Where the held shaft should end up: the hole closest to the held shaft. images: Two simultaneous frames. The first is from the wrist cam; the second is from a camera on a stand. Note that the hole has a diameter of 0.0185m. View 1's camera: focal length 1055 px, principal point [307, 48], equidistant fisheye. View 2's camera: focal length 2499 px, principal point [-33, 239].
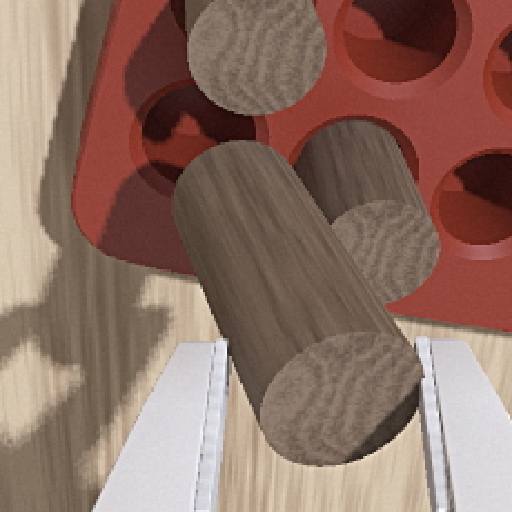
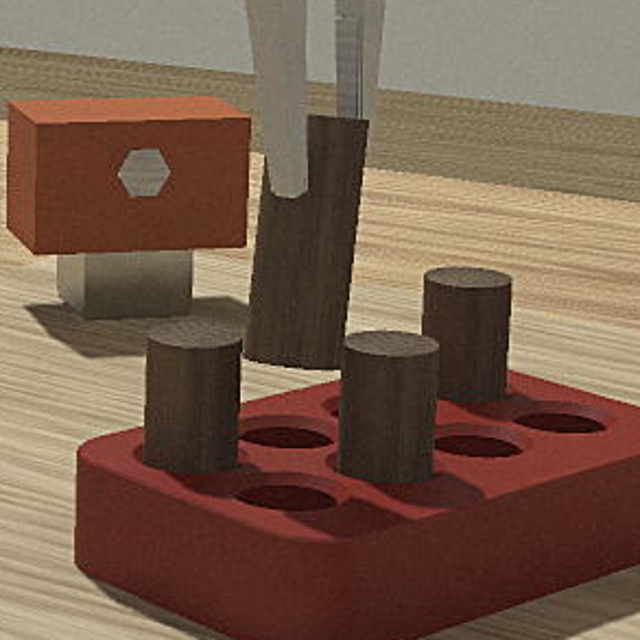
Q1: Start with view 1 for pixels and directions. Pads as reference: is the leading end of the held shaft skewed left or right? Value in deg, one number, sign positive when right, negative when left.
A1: -18
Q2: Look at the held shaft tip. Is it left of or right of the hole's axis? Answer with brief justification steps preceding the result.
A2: Leading end at [235, 199], hole at [199, 142]
Gap along the axis ≈ 23.0 mm
Pushed straight in, it lands at [226, 127]
Its miss has a component of 28.1 px right
Scale that way ≈ 6.29 px/mm
Offset = 28.1 / 6.29 = 4.5 mm
Answer: Right
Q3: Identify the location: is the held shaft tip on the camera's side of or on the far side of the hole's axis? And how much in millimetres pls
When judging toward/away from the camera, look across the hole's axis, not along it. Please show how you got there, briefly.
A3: View 1: leading end at [235, 199], hole at [199, 142]
View 2: leading end at [291, 362], hole at [287, 490]
Let g be the gap along the axis, d the offset away from view 1's camera, and s the offset to the right in view 1
s ≈ 4.5 mm
In view 1 it looks 8.2 mm out along the axis: 0.45 g + 0.89 d - 0.03 s = 8.2
In view 2 it looks 23.4 mm out along the axis: 0.95 g - 0.13 d + 0.29 s = 23.4
Solving: g = 23.0 mm, d = -2.2 mm
Answer: 2.2 mm to the camera's side
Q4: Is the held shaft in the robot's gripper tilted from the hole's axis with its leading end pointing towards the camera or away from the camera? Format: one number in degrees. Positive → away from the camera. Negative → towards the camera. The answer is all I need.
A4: 0
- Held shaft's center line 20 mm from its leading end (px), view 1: [275, 274]
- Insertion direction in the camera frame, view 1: [-0.13, -0.37, 0.92]
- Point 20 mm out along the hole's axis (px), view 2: [292, 386]
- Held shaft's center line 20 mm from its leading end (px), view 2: [303, 254]
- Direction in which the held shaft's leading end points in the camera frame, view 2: [-0.10, 0.99, 0.07]
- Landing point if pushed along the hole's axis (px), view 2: [286, 482]
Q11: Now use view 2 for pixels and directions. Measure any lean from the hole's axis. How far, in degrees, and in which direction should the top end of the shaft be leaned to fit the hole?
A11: 4° to the left
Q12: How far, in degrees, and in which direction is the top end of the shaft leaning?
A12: 4° to the right
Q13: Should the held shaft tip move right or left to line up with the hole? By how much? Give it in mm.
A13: 0.2 mm right
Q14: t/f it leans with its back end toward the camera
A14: false
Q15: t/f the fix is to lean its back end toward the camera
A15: true
